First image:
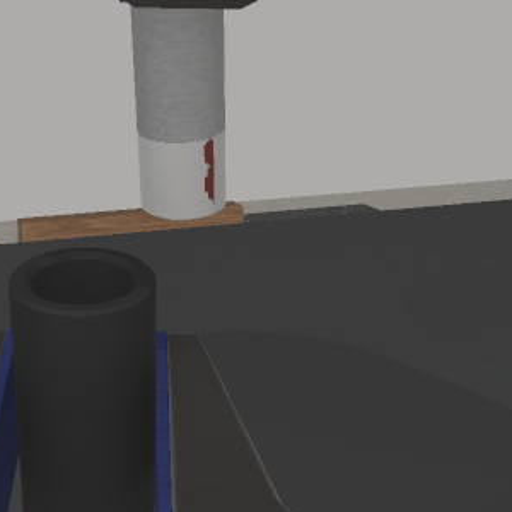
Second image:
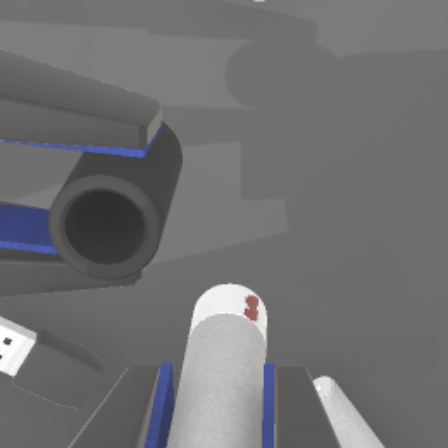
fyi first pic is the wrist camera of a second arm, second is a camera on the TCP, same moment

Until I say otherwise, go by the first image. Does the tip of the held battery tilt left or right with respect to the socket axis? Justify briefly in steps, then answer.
Tip at (183, 205)
20 mm back along its center line: (178, 44)
If it were straight, that would be at (187, 44)
The difference has a component of 9.0 px left
At about 8.72 px/mm, that's 9.0 / 8.72 = 1.0 mm
Its tail end leans asin(1.0 / 20) = 3° that way, so its tip points right
So: right
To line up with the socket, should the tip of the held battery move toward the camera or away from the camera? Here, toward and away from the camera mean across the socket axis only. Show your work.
The first image: tip at (183, 205), socket at (82, 276)
The second image: tip at (230, 316), socket at (104, 229)
Let g be the gap along the axis, d the offset away from the first image's camera, and s the offset to the right in the first image
s ≈ 11.6 mm
In the first image it looks 8.6 mm out along the axis: 0.89 g + 0.45 d - 0.03 s = 8.6
In the second image it looks 21.3 mm across the axis (right is positive): 0.93 d + 0.36 s = 21.3
Solving: g = 0.7 mm, d = 18.4 mm
So: toward
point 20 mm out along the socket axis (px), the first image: (77, 94)
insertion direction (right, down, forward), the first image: [0.02, 0.91, 0.41]
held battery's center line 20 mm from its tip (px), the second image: (222, 386)
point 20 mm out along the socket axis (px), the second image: (74, 296)
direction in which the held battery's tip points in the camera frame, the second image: [0.04, -0.37, 0.93]
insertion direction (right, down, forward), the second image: [0.04, -0.42, 0.91]
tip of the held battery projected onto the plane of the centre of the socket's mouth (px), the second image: (230, 313)
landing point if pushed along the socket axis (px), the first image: (183, 210)
